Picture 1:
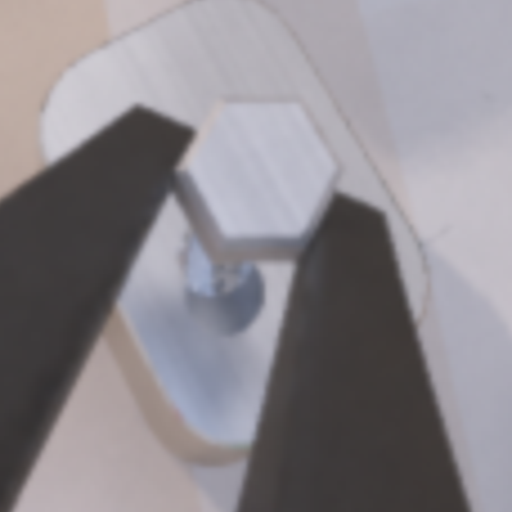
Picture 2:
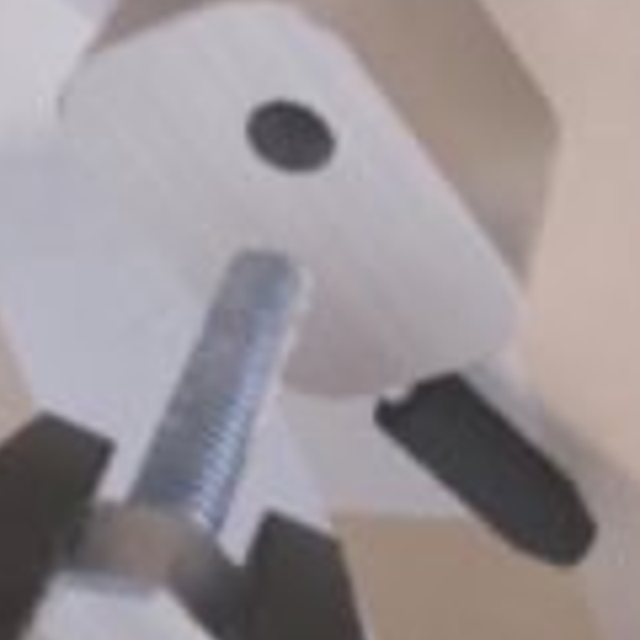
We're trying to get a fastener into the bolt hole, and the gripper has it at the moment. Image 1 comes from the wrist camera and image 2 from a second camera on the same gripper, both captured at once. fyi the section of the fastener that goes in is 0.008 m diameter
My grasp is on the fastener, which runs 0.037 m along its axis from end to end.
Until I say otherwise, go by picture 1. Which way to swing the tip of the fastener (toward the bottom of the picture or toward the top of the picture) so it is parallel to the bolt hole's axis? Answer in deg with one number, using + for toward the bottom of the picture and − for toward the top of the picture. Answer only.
0
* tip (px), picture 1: (214, 257)
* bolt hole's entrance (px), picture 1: (225, 293)
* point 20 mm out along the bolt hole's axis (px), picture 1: (247, 260)
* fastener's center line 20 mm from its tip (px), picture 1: (237, 214)
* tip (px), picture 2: (270, 277)
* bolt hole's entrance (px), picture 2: (289, 137)
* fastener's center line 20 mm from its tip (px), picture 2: (199, 451)
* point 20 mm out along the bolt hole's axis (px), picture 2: (229, 276)
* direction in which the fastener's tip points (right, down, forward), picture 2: [0.23, -0.53, 0.82]
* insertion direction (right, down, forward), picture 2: [0.23, -0.53, 0.82]
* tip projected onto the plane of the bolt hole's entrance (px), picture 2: (324, 144)
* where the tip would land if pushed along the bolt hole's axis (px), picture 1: (196, 289)
